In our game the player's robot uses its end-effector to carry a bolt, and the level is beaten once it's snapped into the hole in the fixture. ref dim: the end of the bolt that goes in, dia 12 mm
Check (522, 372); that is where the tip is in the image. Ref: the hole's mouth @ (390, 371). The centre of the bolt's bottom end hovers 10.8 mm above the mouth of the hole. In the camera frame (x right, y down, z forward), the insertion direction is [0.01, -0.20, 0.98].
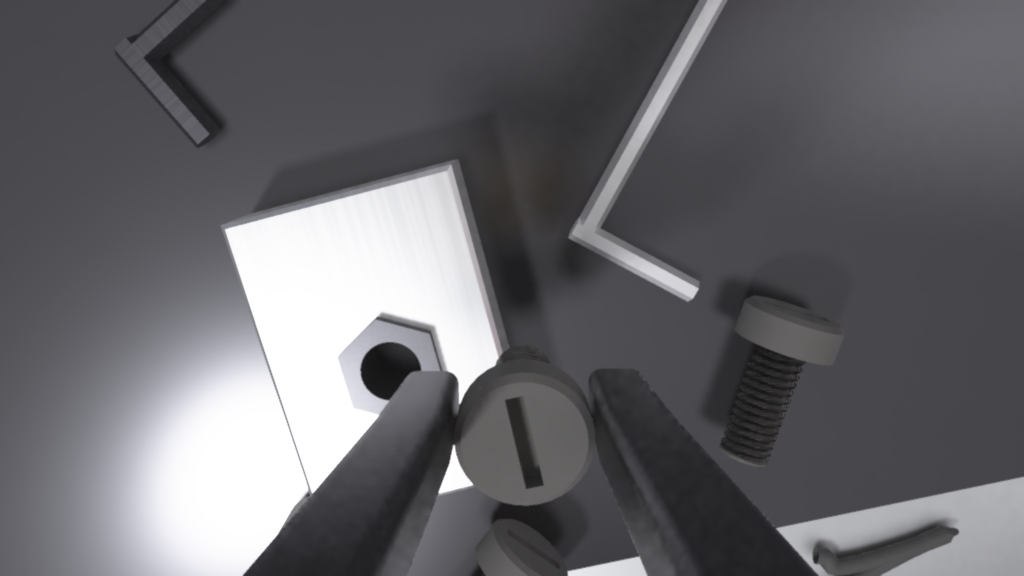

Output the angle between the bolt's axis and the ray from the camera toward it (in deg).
18°

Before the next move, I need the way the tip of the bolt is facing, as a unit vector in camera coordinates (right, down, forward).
[0.01, -0.21, 0.98]

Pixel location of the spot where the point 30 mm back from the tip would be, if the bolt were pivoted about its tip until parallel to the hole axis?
(523, 426)

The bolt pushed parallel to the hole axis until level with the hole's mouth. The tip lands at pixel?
(522, 356)

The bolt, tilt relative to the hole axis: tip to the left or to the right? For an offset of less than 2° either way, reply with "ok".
ok

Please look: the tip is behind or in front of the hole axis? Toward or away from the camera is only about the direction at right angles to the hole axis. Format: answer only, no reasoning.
in front
